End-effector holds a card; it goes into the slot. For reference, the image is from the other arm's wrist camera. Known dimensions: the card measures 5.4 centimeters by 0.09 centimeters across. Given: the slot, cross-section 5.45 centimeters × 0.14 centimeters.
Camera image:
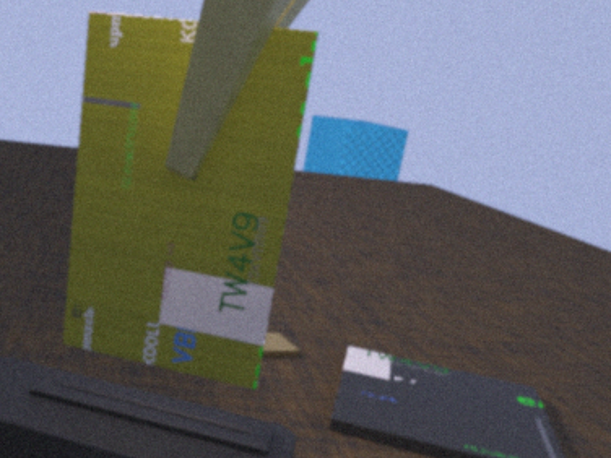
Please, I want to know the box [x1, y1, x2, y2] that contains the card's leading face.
[67, 344, 251, 388]
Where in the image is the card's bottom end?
(155, 365)
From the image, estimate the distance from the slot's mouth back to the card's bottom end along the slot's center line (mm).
12.2 mm
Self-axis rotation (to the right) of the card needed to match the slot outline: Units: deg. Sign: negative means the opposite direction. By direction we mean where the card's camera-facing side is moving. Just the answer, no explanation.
0
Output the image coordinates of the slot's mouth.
(150, 406)
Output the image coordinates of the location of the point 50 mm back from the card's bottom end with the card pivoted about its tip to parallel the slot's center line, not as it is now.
(179, 178)
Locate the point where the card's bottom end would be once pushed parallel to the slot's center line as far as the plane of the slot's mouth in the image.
(150, 406)
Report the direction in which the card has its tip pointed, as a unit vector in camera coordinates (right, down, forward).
[-0.11, 0.95, 0.30]
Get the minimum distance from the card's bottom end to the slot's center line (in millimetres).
0.1 mm
